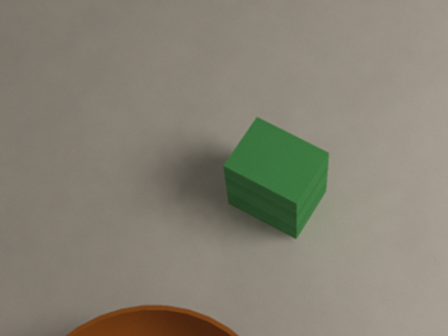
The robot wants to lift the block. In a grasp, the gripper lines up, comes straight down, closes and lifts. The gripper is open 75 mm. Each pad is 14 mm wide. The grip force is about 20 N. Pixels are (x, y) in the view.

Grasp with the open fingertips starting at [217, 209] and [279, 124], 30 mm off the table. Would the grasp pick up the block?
Yes.
